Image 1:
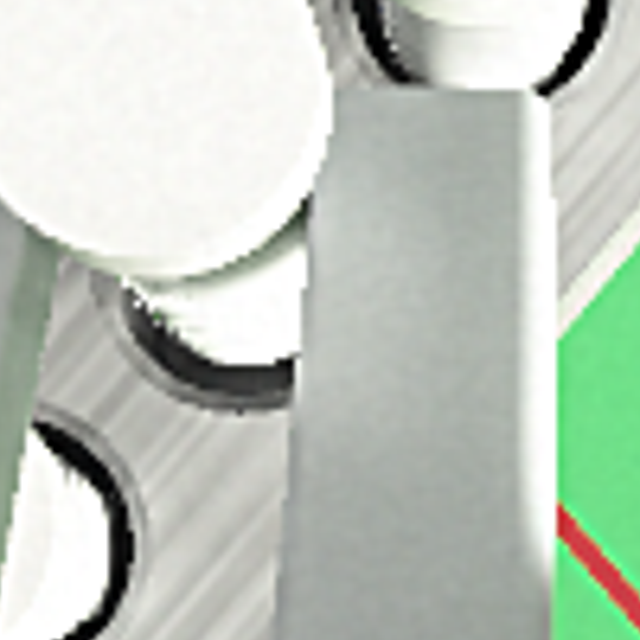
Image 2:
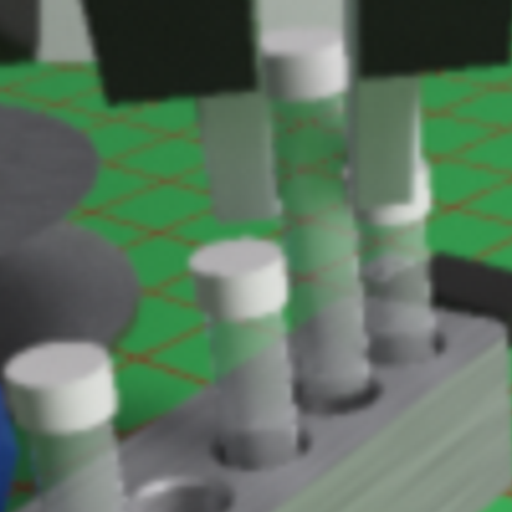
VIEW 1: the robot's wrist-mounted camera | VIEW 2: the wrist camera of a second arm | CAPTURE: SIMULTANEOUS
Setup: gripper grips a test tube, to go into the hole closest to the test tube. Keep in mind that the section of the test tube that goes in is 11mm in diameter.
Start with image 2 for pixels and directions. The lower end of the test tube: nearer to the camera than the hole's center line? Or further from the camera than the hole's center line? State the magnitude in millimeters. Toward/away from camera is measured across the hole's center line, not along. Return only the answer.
0 mm

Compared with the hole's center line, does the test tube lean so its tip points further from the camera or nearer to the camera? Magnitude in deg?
1 deg nearer
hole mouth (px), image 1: (241, 263)
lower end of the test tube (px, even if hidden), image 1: (245, 259)
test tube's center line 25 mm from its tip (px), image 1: (204, 189)
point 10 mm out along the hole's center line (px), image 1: (226, 240)
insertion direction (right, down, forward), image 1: [0.00, 0.15, 0.99]
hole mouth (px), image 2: (333, 393)
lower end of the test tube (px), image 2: (334, 384)
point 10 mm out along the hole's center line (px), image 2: (327, 335)
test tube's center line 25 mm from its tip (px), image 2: (318, 234)
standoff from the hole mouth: 1 mm
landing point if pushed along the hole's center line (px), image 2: (335, 393)
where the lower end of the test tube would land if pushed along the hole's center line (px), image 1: (247, 262)
